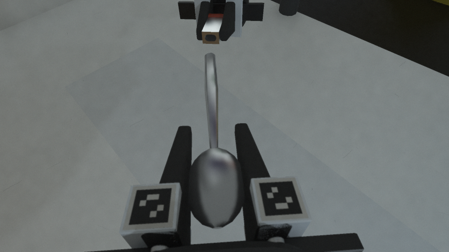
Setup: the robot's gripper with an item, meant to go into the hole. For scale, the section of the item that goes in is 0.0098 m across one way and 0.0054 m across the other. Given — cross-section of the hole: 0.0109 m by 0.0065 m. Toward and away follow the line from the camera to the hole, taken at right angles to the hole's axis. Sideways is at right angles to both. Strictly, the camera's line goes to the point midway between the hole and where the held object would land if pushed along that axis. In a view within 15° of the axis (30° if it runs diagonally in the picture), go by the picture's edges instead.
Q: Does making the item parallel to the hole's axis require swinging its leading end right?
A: Yes
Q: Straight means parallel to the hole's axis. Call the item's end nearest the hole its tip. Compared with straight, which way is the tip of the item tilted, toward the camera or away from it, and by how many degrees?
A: Away from the camera, 4.9°
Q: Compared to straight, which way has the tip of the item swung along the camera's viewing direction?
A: Away from the camera
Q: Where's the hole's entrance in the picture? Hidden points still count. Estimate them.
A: (210, 37)
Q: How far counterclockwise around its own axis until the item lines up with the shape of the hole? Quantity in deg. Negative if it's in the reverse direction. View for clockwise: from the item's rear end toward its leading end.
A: -3.9
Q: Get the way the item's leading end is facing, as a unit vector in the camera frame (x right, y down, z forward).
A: [-0.07, -0.69, 0.72]
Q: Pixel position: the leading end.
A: (209, 54)
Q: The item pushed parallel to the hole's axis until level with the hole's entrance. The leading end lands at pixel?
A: (214, 40)
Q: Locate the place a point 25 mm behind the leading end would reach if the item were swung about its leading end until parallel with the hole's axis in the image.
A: (204, 70)
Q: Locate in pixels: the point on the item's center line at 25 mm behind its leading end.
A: (210, 69)
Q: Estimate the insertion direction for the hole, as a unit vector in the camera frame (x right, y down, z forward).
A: [0.12, -0.71, 0.70]
